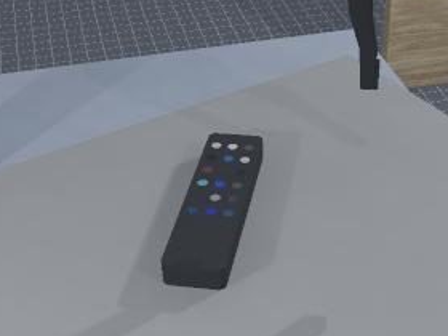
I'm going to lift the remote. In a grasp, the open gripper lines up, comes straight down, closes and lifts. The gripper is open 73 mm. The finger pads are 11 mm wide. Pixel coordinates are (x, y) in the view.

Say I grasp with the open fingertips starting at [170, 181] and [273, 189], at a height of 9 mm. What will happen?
It's held firmly, and lifts cleanly.
